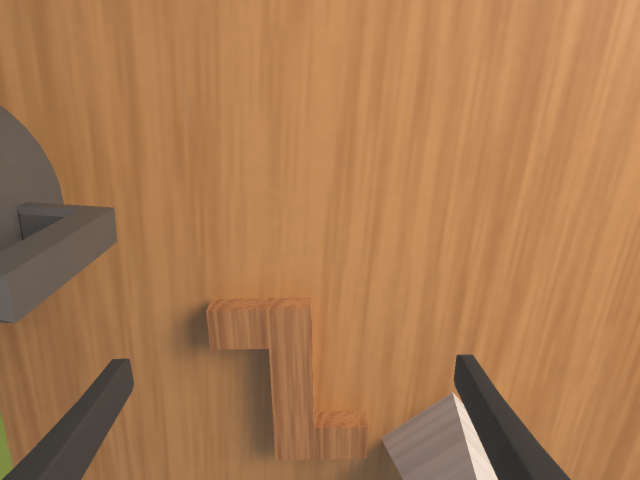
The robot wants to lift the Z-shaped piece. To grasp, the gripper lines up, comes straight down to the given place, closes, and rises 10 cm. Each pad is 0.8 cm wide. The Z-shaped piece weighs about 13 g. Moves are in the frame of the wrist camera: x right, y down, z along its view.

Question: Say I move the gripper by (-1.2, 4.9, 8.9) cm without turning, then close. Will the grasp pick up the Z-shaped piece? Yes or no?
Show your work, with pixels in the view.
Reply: Open fingertips: (195, 424) and (358, 422)
Their height above the table: 1.6 cm
Way in: clear.
Between the pads: nothing. They close 0.5 cm short of it.
Answer: No

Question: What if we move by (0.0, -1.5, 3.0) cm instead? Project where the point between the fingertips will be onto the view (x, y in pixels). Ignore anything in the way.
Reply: (300, 284)

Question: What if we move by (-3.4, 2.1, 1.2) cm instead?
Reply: (150, 442)

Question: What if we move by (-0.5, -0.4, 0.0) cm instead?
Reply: (268, 352)
